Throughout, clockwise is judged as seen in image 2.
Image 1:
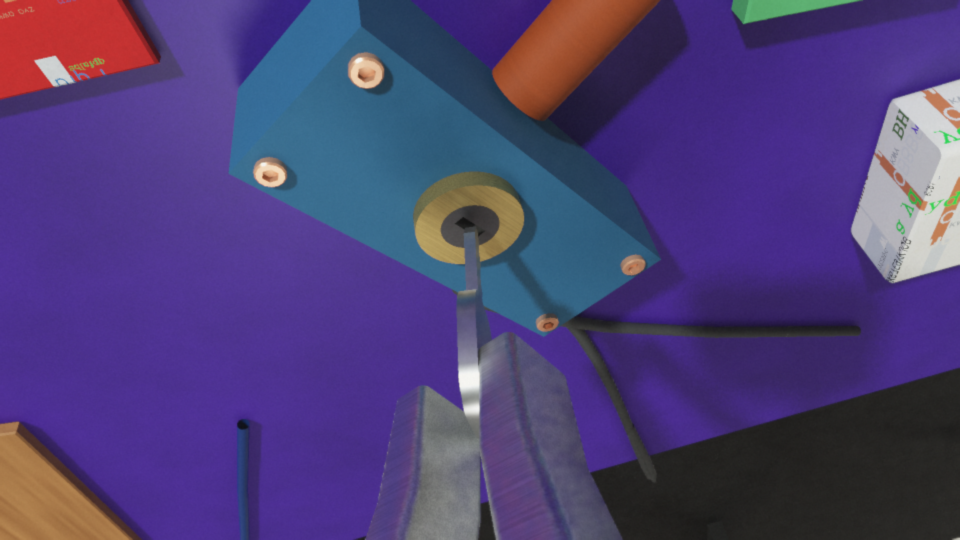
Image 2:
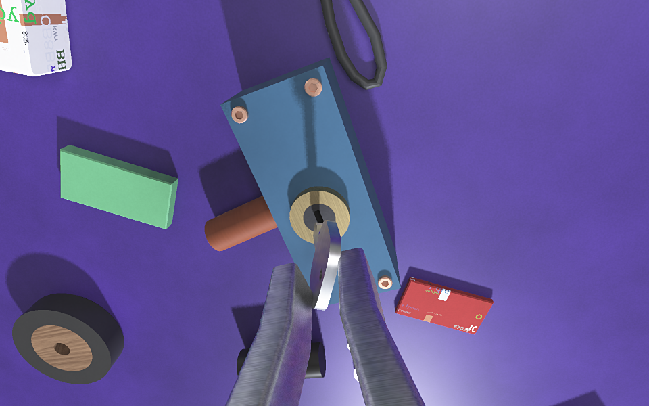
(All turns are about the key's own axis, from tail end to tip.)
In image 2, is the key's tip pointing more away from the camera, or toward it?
away
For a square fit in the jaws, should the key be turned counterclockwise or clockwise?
counterclockwise
